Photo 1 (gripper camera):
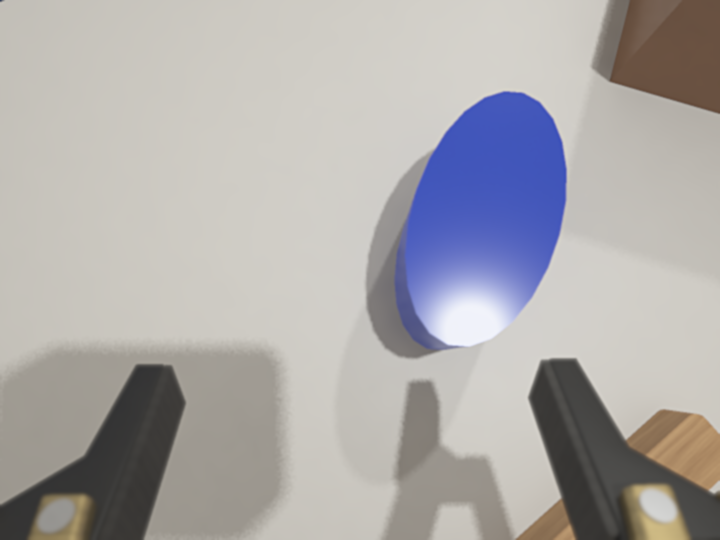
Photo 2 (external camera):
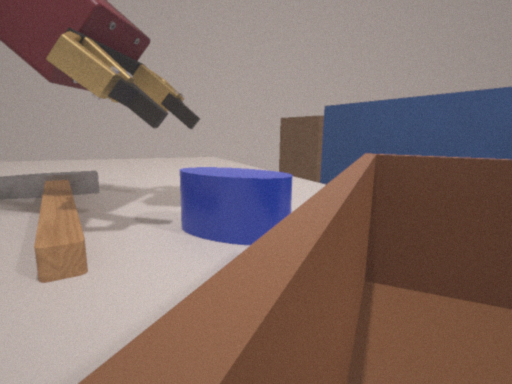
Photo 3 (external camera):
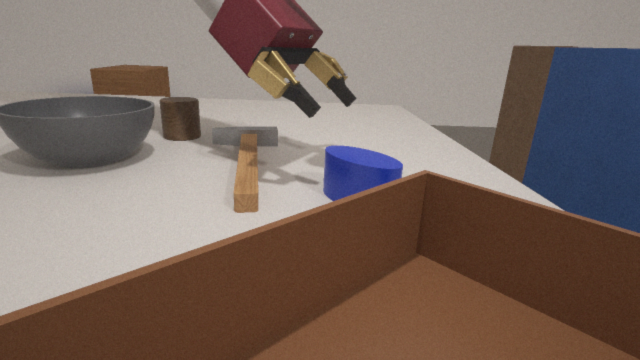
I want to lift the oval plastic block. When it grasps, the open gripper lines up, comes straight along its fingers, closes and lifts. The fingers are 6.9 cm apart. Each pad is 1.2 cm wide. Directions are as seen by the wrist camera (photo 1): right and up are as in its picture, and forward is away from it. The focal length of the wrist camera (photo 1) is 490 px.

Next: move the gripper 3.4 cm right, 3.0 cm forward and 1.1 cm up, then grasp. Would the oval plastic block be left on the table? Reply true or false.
true

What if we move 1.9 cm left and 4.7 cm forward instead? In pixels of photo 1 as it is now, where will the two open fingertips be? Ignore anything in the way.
[173, 346] and [410, 342]

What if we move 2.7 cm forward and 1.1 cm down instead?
[220, 401] and [494, 397]

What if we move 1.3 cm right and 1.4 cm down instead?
[244, 457] and [597, 451]

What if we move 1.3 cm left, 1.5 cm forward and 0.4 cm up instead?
[144, 350] and [451, 346]
